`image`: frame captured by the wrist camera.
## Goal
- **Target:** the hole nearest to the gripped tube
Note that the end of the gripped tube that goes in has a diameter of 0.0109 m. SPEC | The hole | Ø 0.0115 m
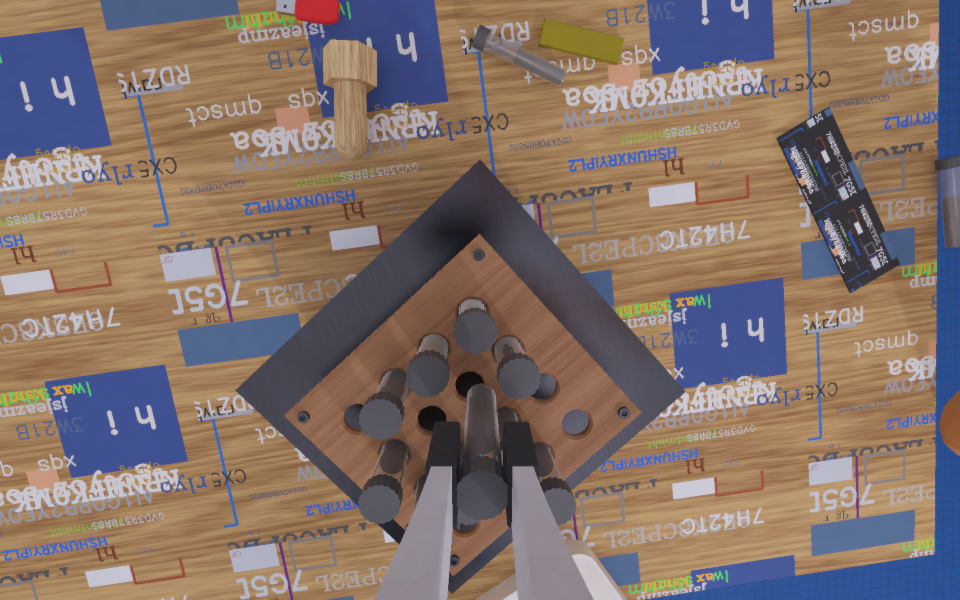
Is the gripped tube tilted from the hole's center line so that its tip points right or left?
Right
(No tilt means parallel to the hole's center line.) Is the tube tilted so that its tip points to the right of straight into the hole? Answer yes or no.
yes
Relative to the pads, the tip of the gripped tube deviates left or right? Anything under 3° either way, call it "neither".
neither
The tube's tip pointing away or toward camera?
toward
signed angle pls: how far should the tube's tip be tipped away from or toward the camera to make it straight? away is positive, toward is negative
+3°
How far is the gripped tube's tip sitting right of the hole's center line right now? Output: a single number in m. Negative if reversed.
+0.004
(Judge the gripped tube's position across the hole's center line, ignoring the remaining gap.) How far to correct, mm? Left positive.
4 mm
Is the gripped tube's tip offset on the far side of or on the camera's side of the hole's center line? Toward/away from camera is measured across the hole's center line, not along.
Far side
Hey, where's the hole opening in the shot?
(469, 386)
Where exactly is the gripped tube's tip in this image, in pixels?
(481, 396)
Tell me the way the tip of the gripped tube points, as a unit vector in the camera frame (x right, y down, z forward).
[0.00, -0.19, 0.98]
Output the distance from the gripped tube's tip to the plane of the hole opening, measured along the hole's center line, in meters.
0.007 m
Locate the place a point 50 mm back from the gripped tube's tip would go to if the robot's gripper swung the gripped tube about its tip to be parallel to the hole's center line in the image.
(489, 460)
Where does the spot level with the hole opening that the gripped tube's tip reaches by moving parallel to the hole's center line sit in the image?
(480, 389)
